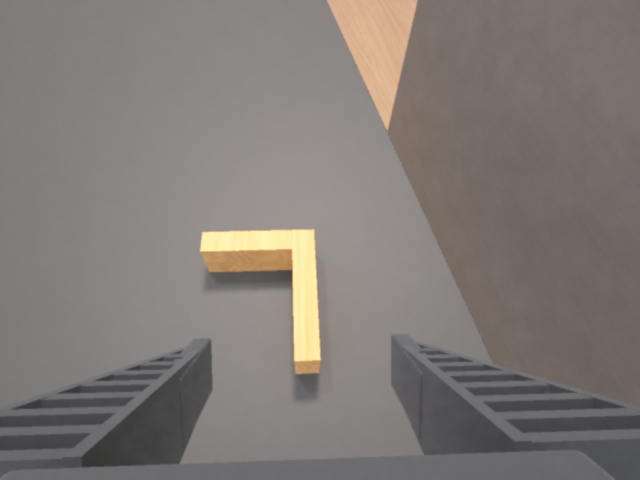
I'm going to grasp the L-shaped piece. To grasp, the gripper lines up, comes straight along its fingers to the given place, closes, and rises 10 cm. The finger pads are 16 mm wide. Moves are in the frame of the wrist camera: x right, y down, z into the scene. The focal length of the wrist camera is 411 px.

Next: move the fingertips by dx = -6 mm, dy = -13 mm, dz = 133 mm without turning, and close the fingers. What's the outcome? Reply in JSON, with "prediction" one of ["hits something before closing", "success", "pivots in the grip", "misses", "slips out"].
{"prediction": "misses"}

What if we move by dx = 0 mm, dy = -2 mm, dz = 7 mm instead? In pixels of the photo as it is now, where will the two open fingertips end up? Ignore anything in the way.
(216, 354) and (387, 350)

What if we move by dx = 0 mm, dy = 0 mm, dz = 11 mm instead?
(219, 356) and (385, 352)

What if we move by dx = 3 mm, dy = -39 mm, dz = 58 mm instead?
(249, 250) and (377, 248)

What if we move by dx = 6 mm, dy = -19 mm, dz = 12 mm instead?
(237, 306) and (402, 303)

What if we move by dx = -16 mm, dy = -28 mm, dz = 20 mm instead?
(185, 279) and (342, 277)

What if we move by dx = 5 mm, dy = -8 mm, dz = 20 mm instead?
(237, 331) and (394, 327)

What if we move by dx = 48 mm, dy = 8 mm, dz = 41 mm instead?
(341, 353) and (479, 350)

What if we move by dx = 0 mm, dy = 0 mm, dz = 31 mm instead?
(231, 342) and (379, 339)
